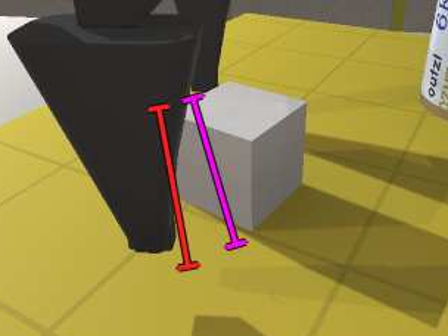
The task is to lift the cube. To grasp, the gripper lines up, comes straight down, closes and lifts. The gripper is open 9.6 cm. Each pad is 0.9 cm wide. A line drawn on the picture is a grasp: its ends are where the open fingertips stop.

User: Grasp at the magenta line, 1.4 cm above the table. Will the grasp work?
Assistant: No
